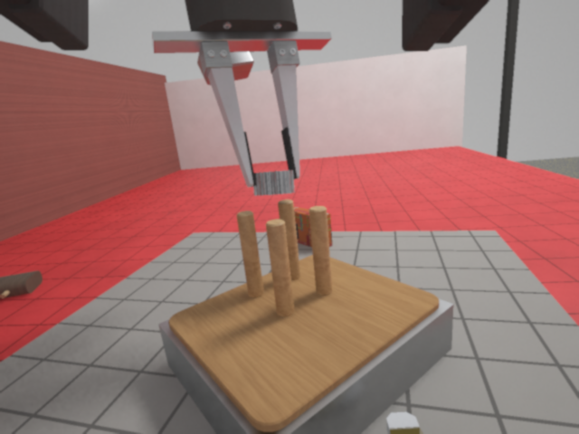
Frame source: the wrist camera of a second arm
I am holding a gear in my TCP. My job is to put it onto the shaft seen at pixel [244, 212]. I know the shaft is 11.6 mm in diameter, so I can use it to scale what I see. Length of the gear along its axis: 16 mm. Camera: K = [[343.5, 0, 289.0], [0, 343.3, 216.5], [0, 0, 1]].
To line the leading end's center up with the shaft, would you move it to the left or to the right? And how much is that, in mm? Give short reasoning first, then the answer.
Leading end at [274, 194], shaft at [244, 212]
Gap along the axis ≈ 7.6 mm
Pushed straight on, it lands at [275, 204]
Its miss has a component of 31.8 px to the right
Scale that way ≈ 1.44 px/mm
Offset = 31.8 / 1.44 = 22.1 mm
So: 22.1 mm left
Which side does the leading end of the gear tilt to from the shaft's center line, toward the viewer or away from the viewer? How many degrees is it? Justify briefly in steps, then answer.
If it were straight, the gear would be seen about 78° from end-on
It's seen about 88° from end-on
Its tail end leans 88 - 78 = 10° away from the viewer, so its leading end points toward the viewer
So: 10° toward
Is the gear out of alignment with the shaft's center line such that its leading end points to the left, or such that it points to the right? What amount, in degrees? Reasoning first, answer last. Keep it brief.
Leading end at [274, 194]
10 mm back along its center line: [273, 179]
If it were straight, that would be at [272, 180]
The difference has a component of 0.6 px to the right
At about 1.42 px/mm, that's 0.6 / 1.42 = 0.4 mm
Its tail end leans asin(0.4 / 10) = 2° that way, so its leading end points to the left
So: 2° left
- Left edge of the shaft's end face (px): [237, 213]
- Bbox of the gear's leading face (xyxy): [256, 192, 292, 195]
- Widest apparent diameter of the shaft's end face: 14 px
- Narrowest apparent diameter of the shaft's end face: 4 px
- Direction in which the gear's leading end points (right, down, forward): [0.07, 0.99, 0.11]
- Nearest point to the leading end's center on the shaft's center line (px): [243, 201]
